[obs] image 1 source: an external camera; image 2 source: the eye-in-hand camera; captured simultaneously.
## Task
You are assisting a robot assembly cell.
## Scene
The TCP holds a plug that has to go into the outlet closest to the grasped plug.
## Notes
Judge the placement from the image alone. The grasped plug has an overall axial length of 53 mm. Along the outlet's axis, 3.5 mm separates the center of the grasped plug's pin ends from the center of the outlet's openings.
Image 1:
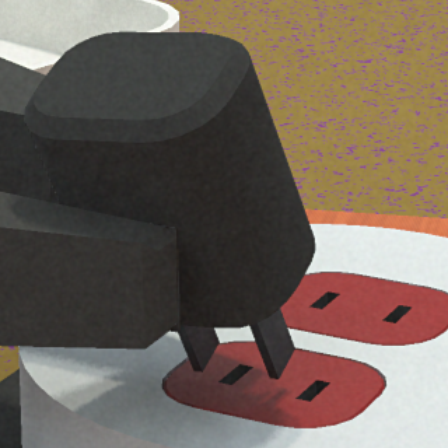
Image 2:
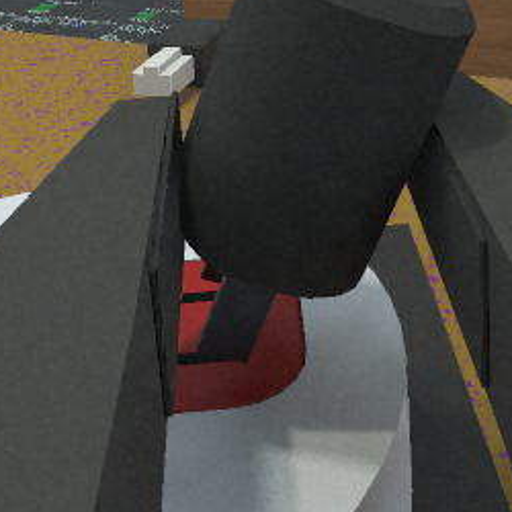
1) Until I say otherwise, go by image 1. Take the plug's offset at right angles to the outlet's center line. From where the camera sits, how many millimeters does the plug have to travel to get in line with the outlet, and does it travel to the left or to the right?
4 mm, to the right

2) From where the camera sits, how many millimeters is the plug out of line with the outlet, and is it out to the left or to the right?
4 mm, to the left

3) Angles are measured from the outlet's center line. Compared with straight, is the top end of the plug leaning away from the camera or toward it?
Toward

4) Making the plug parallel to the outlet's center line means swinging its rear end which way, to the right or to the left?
right

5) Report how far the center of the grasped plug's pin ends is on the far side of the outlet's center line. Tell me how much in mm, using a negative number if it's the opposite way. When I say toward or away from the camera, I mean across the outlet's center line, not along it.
0

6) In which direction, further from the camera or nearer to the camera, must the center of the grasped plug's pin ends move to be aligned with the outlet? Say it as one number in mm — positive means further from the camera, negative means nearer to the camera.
0

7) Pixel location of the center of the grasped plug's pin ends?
(245, 361)

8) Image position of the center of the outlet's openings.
(274, 382)

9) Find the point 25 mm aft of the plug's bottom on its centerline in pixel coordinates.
(194, 233)

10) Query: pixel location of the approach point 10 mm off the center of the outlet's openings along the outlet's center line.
(274, 319)

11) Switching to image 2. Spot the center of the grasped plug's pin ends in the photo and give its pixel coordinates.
(221, 317)

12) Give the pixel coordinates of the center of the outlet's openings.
(206, 325)

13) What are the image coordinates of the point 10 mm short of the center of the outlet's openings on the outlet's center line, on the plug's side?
(200, 256)

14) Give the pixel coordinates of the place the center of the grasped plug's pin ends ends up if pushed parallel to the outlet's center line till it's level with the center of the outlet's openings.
(223, 341)

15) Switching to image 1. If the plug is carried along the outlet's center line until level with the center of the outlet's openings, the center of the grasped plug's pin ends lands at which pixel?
(245, 383)
